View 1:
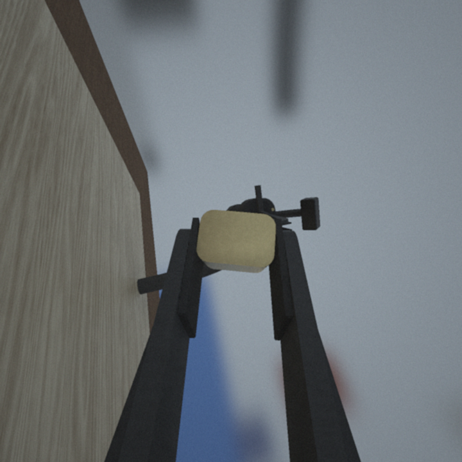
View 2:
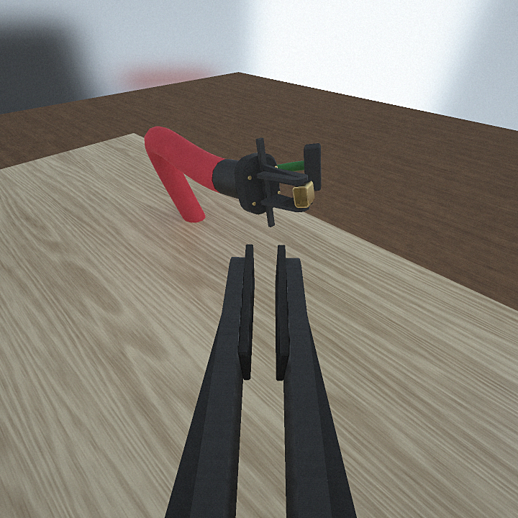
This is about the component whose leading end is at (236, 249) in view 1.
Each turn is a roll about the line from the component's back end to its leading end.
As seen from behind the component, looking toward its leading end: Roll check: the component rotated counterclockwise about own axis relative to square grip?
no
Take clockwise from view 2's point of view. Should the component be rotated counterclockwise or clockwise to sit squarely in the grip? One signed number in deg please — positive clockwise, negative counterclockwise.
4.5
